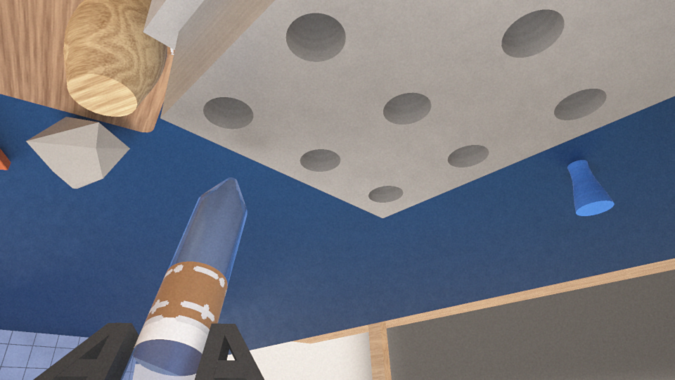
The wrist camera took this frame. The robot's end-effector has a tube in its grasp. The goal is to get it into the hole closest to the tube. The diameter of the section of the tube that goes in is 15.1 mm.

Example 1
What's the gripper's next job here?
Tilt the tube's tail end 9 deg right and 20 deg farther from the camera, pivoting on its leading end. Shift the tube 3 mm left and 11 mm closer to the camera. Then slide it straight in.
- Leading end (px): (231, 181)
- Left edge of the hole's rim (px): (203, 110)
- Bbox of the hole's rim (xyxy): [203, 97, 253, 128]
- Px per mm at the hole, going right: 3.2
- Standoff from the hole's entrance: 19 mm
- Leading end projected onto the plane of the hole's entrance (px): (236, 134)
